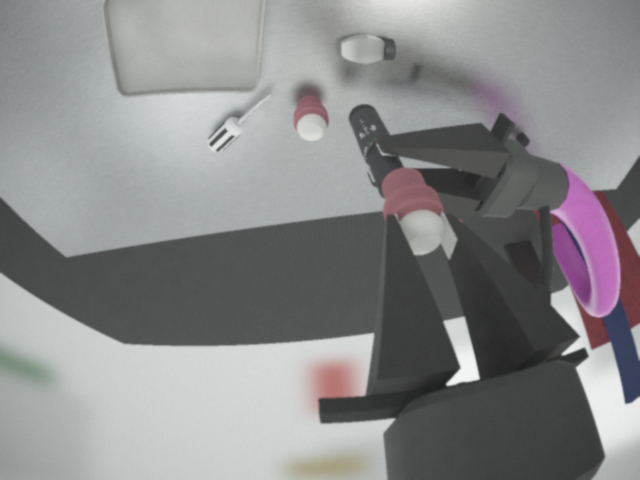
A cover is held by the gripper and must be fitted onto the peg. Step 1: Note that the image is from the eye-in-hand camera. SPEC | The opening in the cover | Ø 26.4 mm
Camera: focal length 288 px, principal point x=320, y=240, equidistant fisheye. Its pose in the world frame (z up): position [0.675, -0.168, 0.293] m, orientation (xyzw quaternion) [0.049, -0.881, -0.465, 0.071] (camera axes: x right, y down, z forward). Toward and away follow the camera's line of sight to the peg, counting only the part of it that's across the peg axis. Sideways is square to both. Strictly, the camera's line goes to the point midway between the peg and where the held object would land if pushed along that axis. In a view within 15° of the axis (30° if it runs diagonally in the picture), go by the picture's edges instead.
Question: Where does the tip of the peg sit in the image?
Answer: x=395, y=187

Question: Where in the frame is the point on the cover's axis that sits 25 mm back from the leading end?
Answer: x=412, y=209

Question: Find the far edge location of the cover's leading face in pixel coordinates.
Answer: x=407, y=197

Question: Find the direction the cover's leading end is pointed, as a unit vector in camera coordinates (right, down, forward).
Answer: [-0.06, -0.78, 0.62]

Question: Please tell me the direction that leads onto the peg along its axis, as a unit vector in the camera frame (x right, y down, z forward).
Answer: [-0.10, -0.77, 0.63]

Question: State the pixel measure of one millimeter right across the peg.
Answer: 1.4

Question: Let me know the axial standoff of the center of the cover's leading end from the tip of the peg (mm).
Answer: 1

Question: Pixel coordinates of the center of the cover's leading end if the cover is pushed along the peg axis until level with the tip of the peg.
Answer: x=401, y=182

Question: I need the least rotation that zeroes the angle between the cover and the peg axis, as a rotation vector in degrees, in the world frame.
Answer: [1, -2, 0]

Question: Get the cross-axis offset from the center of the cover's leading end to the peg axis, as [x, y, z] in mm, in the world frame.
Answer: [3.1, 5.2, 0.5]

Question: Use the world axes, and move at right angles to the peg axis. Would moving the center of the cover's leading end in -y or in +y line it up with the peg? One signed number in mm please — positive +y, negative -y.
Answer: 5

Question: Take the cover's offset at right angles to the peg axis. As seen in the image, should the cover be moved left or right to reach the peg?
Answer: Left

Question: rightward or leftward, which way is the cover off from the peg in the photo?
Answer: rightward

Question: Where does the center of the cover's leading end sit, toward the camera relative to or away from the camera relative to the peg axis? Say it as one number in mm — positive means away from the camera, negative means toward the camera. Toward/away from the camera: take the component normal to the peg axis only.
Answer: -2
